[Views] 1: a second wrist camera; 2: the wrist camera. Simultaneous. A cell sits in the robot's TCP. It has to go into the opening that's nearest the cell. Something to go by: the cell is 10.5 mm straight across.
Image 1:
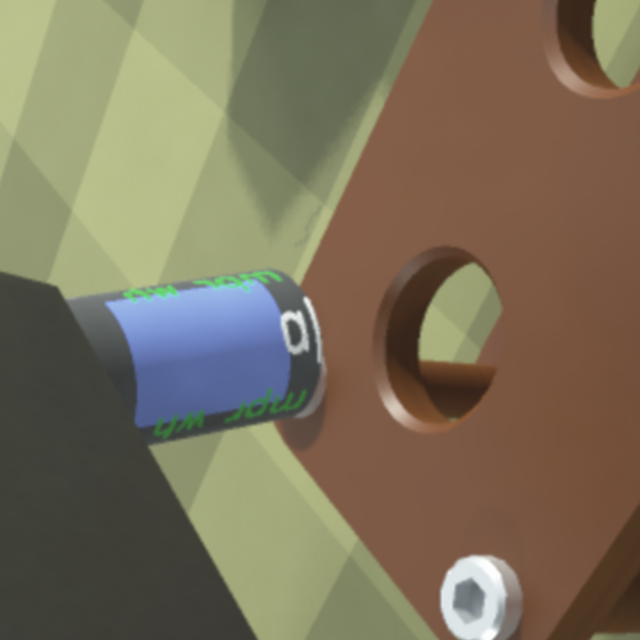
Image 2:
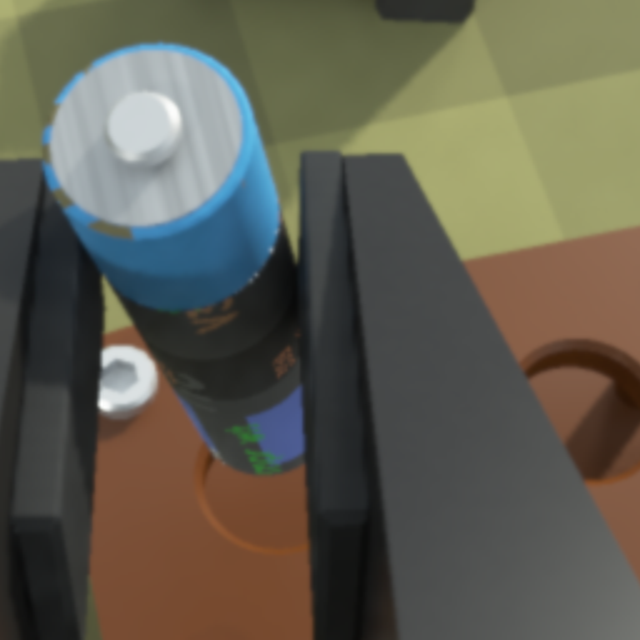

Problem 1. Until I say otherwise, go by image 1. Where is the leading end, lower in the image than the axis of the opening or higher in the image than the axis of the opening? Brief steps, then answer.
Leading end at (278, 343), opening at (434, 340)
Gap along the axis ≈ 13.6 mm
Pushed straight in, it lands at (430, 356)
Its miss has a component of 16.2 px down in the image
Scale that way ≈ 13.72 px/mm
Offset = 16.2 / 13.72 = 1.2 mm
So: lower
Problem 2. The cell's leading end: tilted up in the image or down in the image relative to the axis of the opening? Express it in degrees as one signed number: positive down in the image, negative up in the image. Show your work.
Leading end at (278, 343)
10 mm back along its center line: (156, 364)
If it were straight, that would be at (156, 333)
The difference has a component of 31.2 px down in the image
At about 15.03 px/mm, that's 31.2 / 15.03 = 2.1 mm
Its tail end leans asin(2.1 / 10) = 12° that way, so its leading end points up in the image
So: -12
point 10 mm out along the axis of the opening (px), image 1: (324, 330)
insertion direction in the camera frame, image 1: [0.91, 0.02, 0.42]
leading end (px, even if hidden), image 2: (267, 408)
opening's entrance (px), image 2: (277, 475)
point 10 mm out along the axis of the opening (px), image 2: (279, 422)
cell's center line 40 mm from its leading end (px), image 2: (161, 172)
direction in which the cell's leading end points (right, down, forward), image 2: [0.12, 0.33, 0.94]
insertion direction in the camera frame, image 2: [-0.02, 0.47, 0.88]
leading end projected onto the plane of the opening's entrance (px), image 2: (265, 482)
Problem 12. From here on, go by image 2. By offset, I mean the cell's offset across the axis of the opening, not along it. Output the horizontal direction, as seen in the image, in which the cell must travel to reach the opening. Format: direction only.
right
